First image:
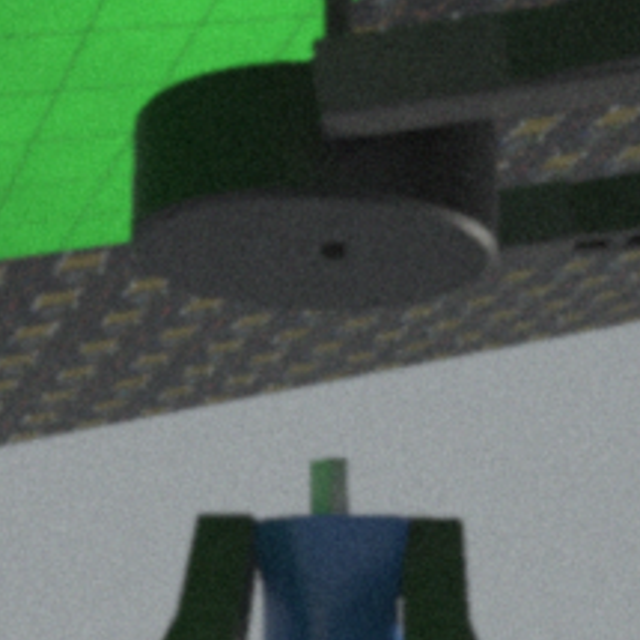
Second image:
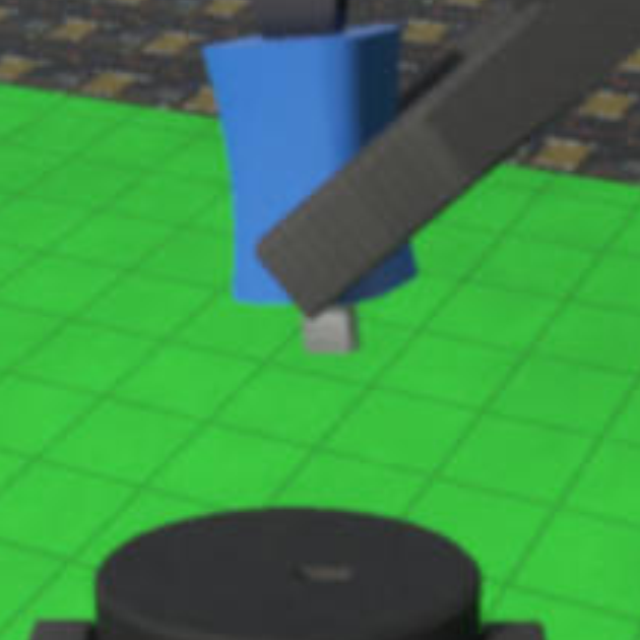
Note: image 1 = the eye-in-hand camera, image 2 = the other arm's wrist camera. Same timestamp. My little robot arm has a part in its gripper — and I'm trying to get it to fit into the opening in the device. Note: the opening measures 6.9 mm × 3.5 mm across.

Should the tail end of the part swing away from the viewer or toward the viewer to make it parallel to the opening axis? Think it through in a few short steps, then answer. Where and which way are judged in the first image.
If it were straight, the part would be seen about 80° from end-on
It's seen about 85° from end-on
Its tail end leans 85 - 80 = 5° away from the viewer, so its leading end points toward the viewer
Answer: toward

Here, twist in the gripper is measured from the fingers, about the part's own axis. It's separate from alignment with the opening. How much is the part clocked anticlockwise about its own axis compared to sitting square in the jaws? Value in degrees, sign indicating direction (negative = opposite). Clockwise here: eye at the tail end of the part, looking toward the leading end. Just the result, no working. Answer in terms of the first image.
-27

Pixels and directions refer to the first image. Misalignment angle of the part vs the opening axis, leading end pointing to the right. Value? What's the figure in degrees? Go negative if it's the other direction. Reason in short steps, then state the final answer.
Leading end at [328, 459]
20 mm back along its center line: [330, 620]
If it were straight, that would be at [324, 619]
The difference has a component of 5.7 px to the right
At about 8.02 px/mm, that's 5.7 / 8.02 = 0.7 mm
Its tail end leans asin(0.7 / 20) = 2° that way, so its leading end points to the left
Answer: -2

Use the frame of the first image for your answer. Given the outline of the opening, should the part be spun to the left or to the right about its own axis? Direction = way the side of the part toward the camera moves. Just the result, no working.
left

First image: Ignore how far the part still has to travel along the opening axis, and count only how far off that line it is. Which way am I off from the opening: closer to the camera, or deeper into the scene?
Closer to the camera.

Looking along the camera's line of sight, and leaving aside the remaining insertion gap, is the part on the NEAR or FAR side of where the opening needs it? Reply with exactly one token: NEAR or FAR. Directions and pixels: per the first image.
NEAR
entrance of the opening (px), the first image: [334, 251]
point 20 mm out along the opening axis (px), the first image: [330, 405]
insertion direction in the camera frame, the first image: [0.02, -1.00, 0.09]
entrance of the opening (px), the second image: [322, 573]
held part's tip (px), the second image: [332, 350]
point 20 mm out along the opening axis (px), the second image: [322, 411]
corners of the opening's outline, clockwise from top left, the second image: [294, 568], [350, 568], [351, 578], [293, 578]
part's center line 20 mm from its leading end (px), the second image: [315, 166]
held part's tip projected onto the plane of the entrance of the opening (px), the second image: [332, 573]
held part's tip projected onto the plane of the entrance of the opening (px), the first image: [333, 247]

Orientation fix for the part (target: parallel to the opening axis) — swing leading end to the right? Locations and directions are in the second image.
no

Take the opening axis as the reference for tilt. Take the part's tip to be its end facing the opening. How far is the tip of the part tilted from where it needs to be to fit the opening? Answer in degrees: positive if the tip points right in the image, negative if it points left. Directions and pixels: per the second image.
+5°
